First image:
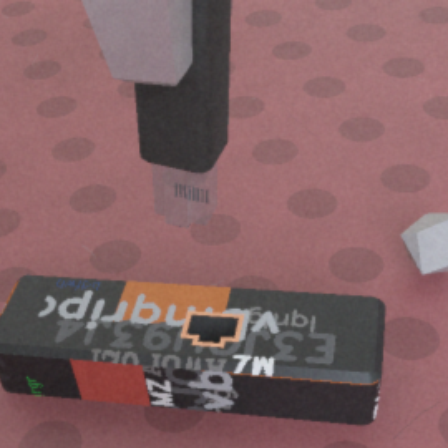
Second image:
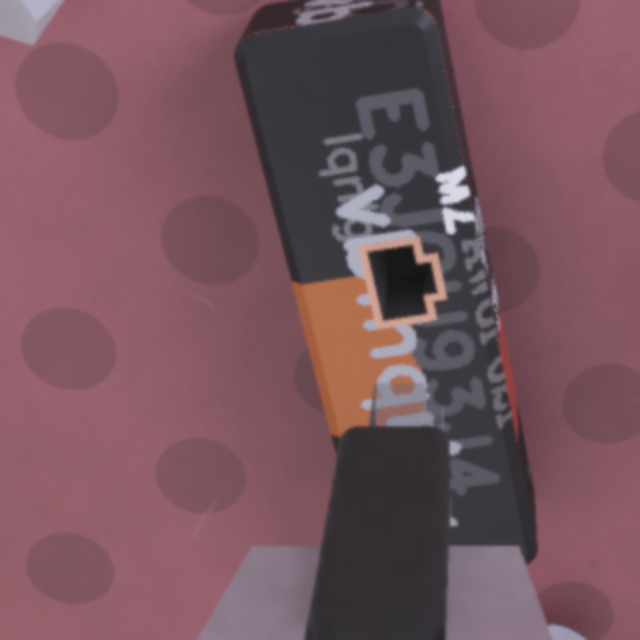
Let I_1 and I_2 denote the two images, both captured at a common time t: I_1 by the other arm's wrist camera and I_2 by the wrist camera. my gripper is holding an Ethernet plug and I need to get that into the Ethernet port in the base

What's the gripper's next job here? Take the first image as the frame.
Swing the Ethernet plug's back end 4° to the left and 3° further from the camera, pivoting on its tip. Roll it 10° anticlockwise, as seen from its back end. Shift the Ethernet plug 3.2 mm to the right and 1.1 mm further from the camera. Then push it straight in.
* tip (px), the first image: (186, 211)
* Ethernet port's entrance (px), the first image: (212, 326)
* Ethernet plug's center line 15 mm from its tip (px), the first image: (184, 150)
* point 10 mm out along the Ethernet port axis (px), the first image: (209, 296)
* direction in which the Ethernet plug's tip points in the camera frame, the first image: [0.01, 0.61, 0.79]
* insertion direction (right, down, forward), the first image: [0.09, 0.65, 0.76]
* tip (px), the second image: (400, 422)
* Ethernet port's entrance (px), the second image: (397, 283)
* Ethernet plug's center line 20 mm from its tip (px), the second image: (393, 500)
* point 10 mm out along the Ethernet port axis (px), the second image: (393, 313)
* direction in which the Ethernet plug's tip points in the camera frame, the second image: [-0.01, -0.34, 0.94]
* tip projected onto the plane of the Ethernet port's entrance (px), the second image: (413, 297)
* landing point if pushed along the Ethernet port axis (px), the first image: (200, 330)
